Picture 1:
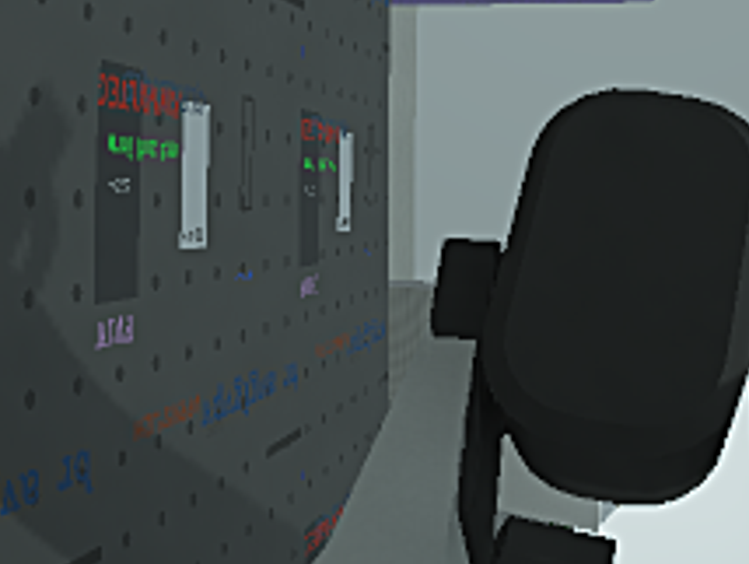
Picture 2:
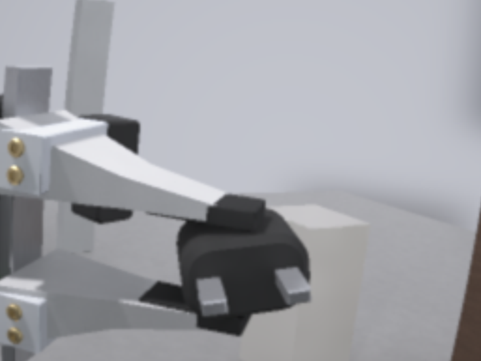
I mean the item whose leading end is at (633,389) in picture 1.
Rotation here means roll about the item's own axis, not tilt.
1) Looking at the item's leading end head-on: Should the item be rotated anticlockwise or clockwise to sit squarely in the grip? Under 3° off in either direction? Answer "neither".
Clockwise
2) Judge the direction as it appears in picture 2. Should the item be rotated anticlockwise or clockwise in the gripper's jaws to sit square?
Clockwise
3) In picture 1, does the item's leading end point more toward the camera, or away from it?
Away
